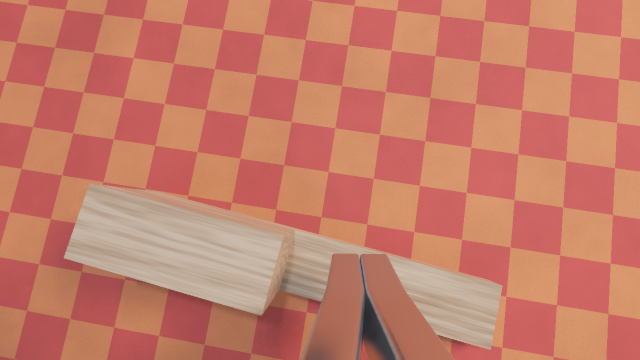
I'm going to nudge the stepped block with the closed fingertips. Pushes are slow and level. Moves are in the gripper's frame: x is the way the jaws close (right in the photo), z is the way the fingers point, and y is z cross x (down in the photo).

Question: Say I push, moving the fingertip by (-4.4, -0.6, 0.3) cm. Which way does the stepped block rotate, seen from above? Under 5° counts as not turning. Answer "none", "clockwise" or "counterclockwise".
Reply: none

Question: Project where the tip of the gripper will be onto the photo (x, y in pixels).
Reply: (238, 260)

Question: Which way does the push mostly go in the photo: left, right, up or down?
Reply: left

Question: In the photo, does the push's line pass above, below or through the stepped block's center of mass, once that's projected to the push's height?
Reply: Through it

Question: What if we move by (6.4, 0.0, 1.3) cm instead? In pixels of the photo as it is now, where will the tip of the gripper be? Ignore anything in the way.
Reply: (516, 261)
